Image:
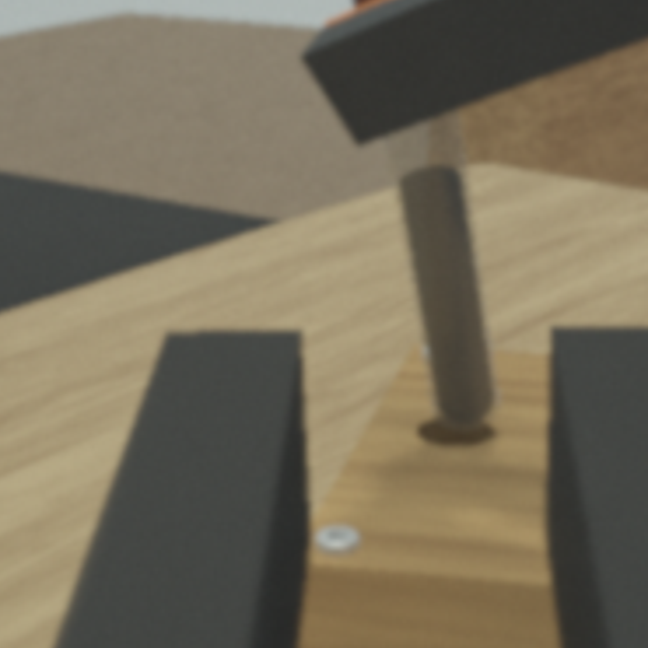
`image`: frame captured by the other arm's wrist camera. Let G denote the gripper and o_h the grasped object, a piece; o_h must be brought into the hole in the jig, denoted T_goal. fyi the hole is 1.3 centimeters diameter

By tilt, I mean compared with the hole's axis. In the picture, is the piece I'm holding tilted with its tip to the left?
No
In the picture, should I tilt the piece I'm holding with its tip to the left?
Yes
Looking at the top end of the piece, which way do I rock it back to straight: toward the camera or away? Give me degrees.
Away from the camera, 18°
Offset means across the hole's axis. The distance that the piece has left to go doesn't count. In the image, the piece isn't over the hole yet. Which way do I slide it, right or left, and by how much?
Left, 1.8 mm
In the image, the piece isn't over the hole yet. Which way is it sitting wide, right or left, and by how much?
Right, 1.8 mm
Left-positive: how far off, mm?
-1.8 mm
